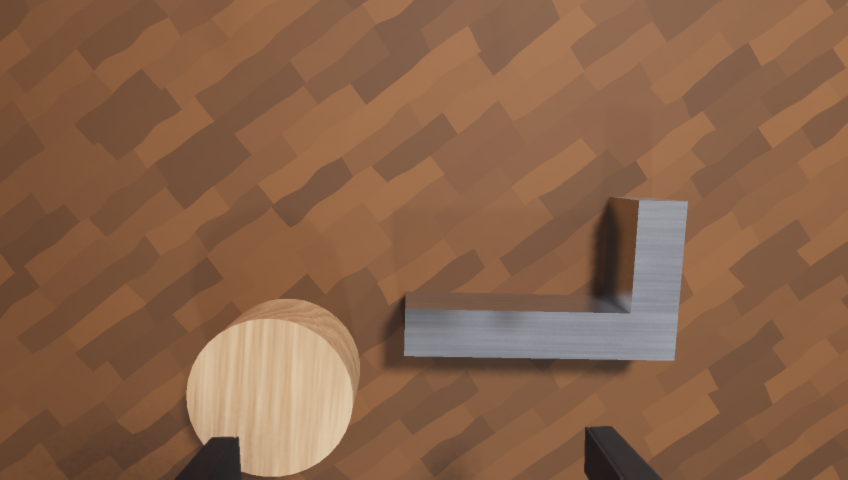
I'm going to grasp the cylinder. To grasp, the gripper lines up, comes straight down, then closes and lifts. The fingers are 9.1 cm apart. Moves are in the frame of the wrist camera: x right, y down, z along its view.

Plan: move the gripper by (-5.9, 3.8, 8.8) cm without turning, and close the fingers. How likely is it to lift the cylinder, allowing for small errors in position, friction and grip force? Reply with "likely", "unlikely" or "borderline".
unlikely

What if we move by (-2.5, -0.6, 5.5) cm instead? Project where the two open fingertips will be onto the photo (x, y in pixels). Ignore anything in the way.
(220, 382) and (471, 376)

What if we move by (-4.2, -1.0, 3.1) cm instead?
(141, 390) and (426, 383)

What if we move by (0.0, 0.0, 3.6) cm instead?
(276, 416) and (553, 408)

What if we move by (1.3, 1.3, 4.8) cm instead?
(322, 441) and (580, 433)
